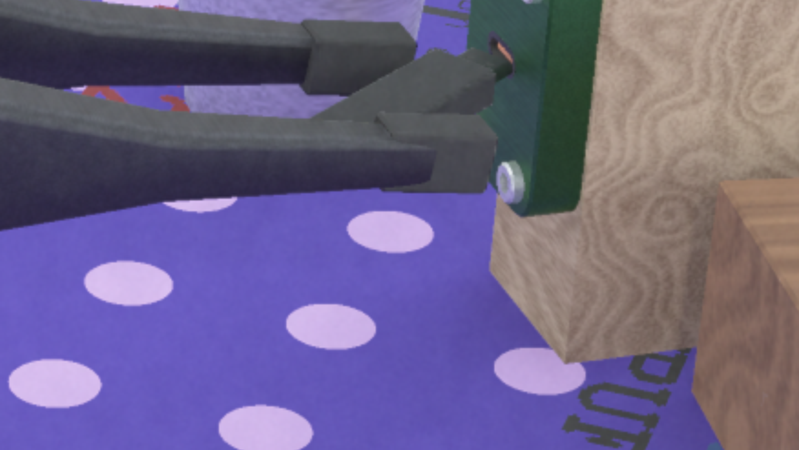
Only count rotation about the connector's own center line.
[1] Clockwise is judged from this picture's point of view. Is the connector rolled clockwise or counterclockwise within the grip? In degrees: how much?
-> 0°

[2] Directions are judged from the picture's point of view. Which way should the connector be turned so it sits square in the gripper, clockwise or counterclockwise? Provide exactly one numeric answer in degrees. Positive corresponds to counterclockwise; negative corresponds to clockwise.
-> 0
